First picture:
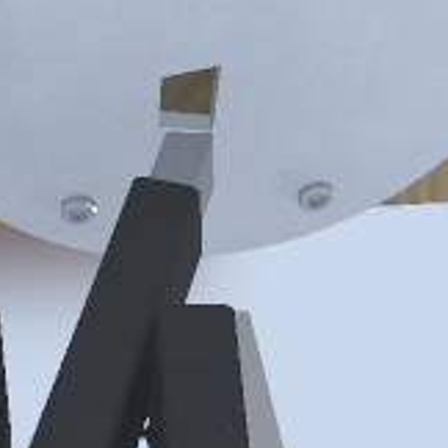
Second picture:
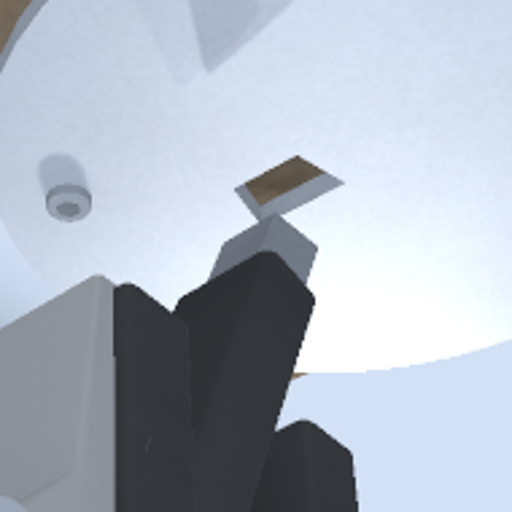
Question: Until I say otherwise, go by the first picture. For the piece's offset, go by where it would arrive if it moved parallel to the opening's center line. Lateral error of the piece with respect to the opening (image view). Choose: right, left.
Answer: Left
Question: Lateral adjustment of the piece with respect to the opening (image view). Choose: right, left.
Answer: Right
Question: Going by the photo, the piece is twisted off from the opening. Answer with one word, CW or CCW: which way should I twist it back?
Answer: CW
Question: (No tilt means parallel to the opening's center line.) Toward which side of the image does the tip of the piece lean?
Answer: Right
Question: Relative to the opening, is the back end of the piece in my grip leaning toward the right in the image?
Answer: No
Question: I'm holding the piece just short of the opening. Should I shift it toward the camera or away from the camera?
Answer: I should shift it toward the camera.
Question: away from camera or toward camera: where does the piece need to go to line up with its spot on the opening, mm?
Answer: toward camera, 2 mm
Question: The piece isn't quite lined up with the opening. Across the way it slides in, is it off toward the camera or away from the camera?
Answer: away
